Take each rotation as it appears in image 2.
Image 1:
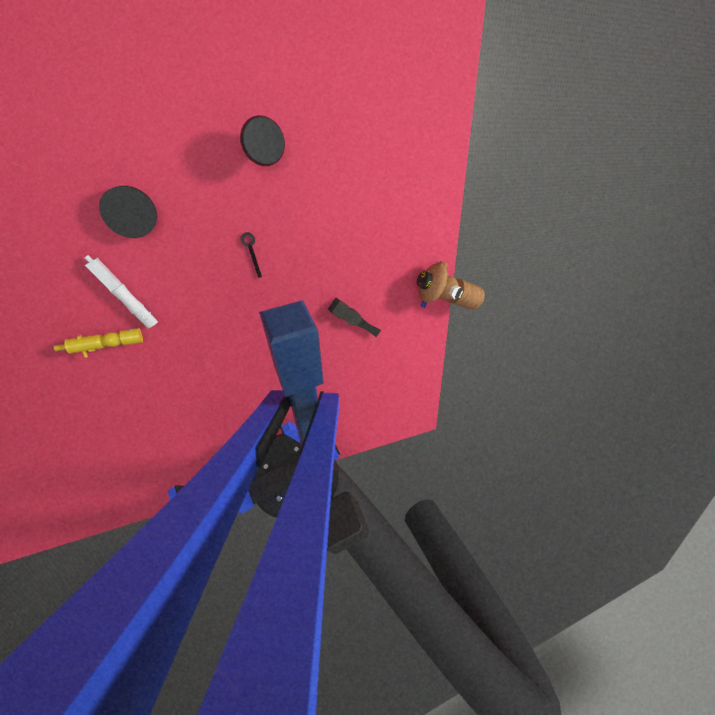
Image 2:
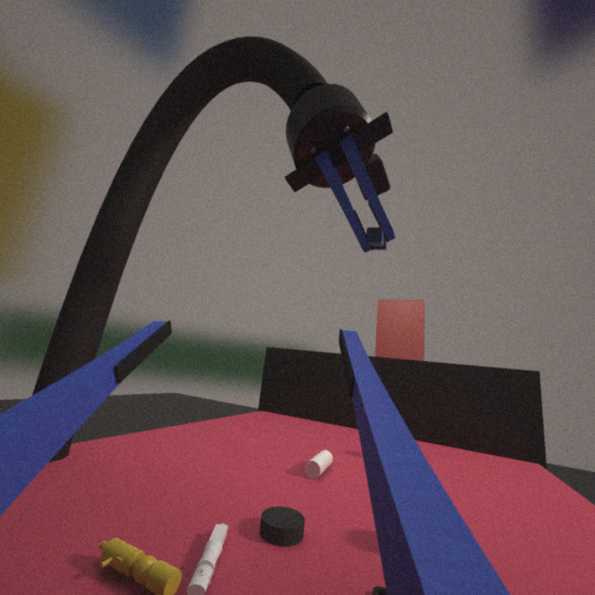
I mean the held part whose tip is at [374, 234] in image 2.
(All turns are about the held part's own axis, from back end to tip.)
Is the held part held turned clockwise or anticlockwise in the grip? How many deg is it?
Clockwise, 26.7°

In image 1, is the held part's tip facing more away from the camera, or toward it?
Away

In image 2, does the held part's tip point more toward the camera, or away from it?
Toward

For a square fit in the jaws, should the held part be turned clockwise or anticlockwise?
Anticlockwise
